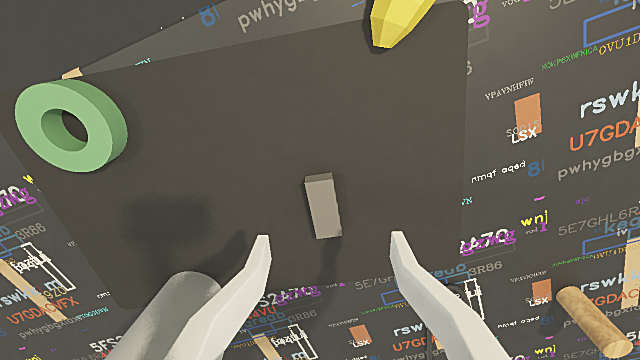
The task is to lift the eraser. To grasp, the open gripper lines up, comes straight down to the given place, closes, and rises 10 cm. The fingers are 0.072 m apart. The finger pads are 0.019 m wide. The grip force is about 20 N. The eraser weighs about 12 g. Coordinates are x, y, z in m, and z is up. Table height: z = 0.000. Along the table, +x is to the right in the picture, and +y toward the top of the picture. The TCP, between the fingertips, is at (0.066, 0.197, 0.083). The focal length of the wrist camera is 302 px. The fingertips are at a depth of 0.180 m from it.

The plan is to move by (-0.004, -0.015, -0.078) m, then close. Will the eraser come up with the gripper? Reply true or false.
true

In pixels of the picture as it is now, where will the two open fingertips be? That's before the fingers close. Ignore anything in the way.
(280, 202) and (365, 200)

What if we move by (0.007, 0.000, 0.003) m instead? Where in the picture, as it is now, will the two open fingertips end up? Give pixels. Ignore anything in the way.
(280, 251) and (403, 248)

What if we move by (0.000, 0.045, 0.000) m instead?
(263, 180) and (399, 176)

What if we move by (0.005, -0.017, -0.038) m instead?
(286, 231) and (385, 229)

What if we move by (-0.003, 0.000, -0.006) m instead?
(266, 240) and (383, 238)

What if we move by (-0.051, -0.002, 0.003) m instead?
(183, 252) and (304, 249)

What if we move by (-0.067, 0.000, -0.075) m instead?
(203, 187) and (290, 185)

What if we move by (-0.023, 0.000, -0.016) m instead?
(237, 231) and (349, 228)

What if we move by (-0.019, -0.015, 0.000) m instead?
(241, 266) and (357, 263)
